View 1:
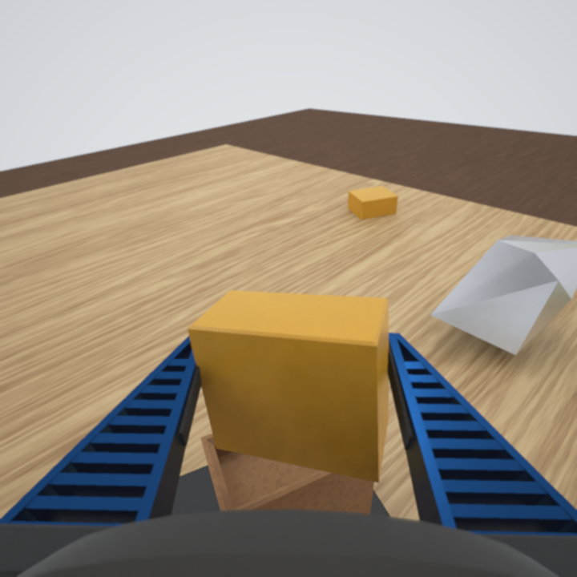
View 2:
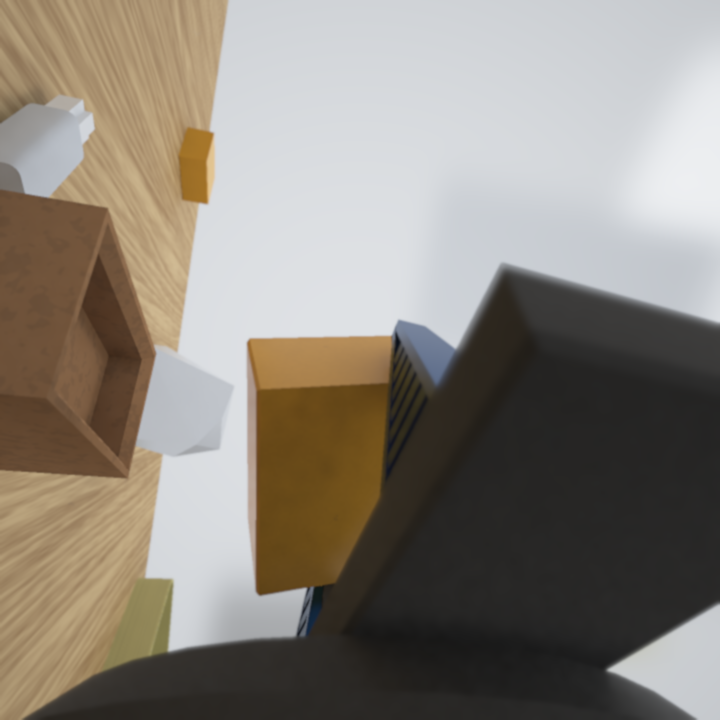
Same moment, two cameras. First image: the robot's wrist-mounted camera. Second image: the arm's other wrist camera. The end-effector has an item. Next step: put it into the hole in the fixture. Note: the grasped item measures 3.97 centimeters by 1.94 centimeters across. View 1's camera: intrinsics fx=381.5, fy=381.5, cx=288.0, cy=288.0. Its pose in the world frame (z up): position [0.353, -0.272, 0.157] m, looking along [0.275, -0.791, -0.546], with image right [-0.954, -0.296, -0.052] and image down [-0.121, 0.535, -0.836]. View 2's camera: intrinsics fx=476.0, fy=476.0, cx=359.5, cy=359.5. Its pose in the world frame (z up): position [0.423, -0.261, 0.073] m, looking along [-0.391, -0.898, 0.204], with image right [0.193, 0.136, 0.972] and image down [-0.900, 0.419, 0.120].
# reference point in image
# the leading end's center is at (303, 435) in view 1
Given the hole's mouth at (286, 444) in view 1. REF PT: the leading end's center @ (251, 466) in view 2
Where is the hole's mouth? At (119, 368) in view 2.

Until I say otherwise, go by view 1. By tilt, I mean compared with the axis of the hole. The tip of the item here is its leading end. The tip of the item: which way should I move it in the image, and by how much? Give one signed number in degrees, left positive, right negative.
3°

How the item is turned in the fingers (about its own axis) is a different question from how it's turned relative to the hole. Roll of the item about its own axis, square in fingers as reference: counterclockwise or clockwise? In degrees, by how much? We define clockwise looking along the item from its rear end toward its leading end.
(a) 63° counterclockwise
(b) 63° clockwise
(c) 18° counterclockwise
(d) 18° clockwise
d

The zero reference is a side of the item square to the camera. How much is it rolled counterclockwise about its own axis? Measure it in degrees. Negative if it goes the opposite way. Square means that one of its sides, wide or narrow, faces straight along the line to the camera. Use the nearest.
-22

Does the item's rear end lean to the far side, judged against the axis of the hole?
Yes

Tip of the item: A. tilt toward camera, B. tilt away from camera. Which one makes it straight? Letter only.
B

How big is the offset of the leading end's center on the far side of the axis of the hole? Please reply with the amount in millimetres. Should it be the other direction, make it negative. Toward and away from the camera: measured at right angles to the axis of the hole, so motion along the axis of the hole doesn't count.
-14.7

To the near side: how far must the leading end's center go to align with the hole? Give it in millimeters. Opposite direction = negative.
-14.7

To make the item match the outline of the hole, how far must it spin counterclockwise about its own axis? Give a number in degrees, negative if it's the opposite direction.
42

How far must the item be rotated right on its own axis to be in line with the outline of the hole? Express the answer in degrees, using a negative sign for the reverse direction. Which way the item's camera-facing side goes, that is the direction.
42

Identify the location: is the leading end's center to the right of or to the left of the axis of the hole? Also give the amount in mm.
Right, 5.0 mm

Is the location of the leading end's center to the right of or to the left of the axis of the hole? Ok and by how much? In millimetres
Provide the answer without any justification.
Right, 5.0 mm

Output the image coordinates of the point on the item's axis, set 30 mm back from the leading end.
(291, 332)

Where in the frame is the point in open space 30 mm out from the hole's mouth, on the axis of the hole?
(280, 378)

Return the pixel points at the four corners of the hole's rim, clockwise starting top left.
(213, 441), (328, 397), (362, 447), (232, 505)

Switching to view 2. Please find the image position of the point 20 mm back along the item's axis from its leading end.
(362, 455)

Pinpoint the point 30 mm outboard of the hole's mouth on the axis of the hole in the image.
(290, 386)

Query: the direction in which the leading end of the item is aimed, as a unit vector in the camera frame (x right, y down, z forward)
[-0.96, 0.03, -0.29]

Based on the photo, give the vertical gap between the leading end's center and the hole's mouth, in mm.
24.5 mm

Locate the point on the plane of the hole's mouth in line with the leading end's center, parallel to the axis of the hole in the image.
(96, 455)

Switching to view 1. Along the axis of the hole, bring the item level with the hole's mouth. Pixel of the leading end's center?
(306, 488)

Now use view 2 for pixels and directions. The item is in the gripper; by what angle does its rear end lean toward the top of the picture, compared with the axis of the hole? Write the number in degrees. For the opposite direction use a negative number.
9

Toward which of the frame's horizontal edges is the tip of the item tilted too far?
Toward the bottom edge

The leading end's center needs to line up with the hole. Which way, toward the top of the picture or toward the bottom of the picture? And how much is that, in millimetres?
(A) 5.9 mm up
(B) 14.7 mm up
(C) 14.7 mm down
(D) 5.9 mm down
B

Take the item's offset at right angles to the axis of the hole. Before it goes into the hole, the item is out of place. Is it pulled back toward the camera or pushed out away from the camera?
Pulled back

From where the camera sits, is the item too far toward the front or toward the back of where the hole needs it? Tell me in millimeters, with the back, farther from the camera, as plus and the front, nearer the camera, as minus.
-5.0 mm
